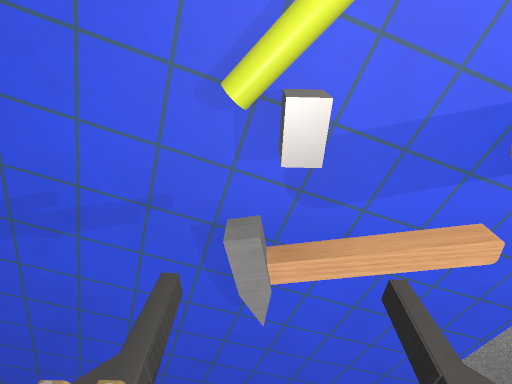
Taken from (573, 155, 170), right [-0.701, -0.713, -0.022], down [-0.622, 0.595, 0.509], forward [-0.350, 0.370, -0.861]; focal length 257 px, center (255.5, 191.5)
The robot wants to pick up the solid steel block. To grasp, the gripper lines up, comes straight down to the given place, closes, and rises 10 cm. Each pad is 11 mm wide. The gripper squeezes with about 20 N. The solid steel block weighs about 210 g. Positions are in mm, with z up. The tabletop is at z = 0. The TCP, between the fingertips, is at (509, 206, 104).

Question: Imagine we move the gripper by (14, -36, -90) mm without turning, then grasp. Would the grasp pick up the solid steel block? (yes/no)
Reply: yes

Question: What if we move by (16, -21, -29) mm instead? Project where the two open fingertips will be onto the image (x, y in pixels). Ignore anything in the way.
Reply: (198, 186) and (382, 190)

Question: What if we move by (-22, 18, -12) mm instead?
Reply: (202, 303) and (366, 308)
